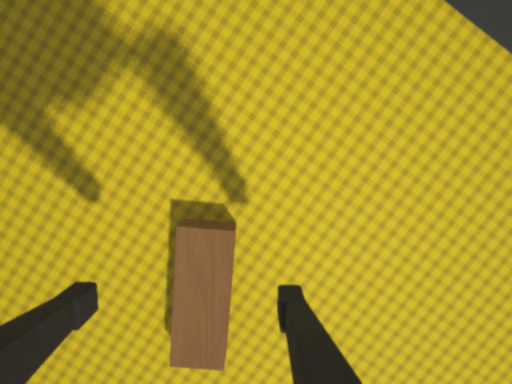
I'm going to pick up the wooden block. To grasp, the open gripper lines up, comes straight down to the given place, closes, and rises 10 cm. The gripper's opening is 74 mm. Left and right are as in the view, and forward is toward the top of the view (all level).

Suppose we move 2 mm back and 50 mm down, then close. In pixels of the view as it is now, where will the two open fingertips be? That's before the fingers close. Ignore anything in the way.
(141, 259) and (271, 261)

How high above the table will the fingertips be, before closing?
11 mm

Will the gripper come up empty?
No.

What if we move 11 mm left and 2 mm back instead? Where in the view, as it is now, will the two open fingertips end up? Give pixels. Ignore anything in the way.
(72, 300) and (250, 302)

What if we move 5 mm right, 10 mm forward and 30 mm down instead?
(136, 250) and (282, 252)

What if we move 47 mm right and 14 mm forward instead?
(211, 263) and (392, 266)
